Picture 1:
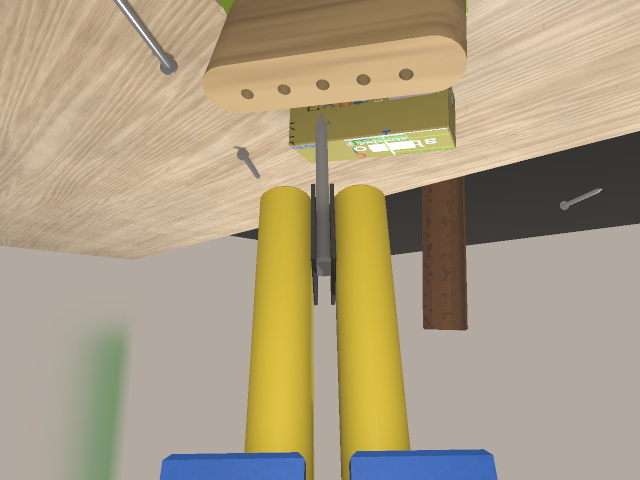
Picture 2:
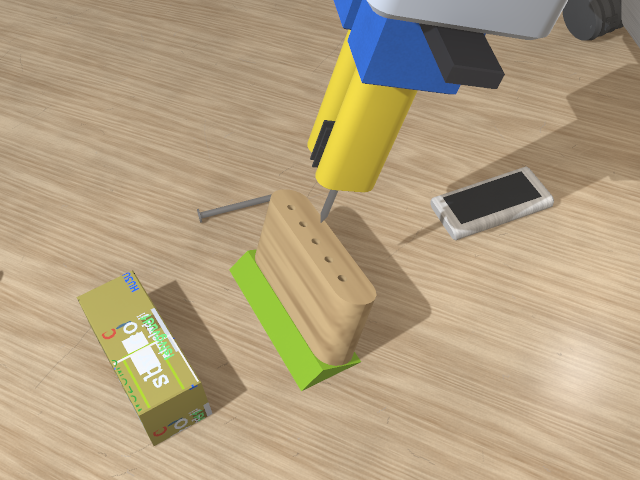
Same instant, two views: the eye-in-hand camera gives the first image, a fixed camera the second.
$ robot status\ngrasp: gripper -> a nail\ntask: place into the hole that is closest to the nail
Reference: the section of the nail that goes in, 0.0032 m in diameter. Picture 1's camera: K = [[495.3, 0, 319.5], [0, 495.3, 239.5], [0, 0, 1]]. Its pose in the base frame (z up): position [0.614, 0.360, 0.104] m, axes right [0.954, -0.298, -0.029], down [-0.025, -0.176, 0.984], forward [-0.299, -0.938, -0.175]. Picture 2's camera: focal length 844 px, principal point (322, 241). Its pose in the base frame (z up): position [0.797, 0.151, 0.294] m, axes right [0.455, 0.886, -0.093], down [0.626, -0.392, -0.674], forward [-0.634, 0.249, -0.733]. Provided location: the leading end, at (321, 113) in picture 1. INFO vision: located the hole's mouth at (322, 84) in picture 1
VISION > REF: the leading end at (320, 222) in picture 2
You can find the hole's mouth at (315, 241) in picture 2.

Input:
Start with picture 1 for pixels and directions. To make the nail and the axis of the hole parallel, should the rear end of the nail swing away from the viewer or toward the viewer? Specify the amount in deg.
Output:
1.4° away
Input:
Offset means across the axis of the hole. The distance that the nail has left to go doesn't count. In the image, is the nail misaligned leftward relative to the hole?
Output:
No
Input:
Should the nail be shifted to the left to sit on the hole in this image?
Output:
Yes
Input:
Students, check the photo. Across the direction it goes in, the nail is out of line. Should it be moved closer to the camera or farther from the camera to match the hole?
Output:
Closer
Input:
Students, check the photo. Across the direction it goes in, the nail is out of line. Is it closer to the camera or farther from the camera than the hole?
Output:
Farther
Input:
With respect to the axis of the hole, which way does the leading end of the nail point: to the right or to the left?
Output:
left
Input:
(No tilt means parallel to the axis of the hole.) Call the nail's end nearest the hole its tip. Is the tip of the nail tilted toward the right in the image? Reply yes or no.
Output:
no
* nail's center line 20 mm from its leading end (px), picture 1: (322, 170)
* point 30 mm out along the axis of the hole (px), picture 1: (306, 165)
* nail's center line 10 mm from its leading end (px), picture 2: (327, 205)
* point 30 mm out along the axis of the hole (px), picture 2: (334, 182)
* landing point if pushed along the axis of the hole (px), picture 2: (314, 242)
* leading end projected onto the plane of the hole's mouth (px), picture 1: (326, 87)
